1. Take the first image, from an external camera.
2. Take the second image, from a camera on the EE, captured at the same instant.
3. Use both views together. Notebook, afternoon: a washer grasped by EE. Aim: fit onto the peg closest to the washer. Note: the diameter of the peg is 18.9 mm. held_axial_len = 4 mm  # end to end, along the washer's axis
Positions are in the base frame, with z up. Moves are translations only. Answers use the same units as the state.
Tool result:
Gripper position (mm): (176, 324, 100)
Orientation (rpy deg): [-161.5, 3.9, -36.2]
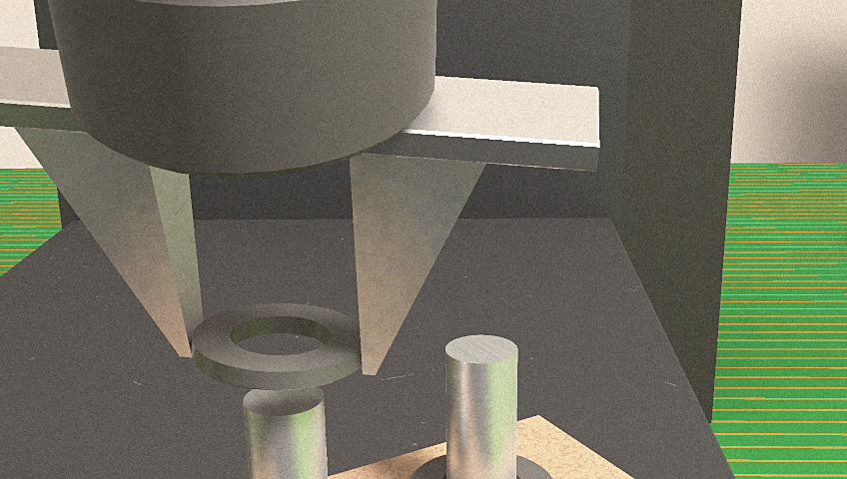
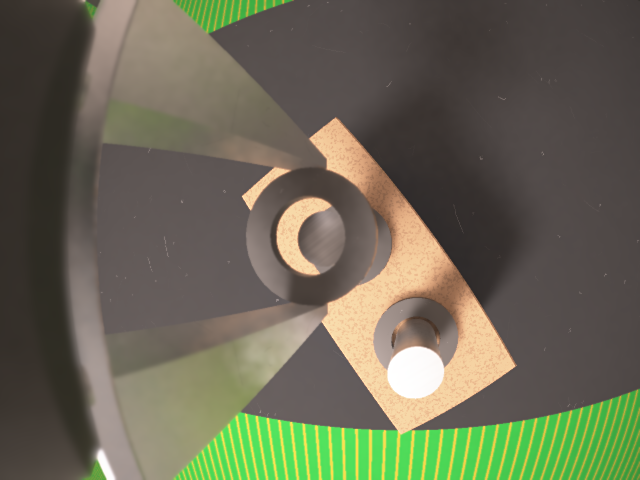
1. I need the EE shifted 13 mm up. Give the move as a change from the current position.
(0, 0, 13)
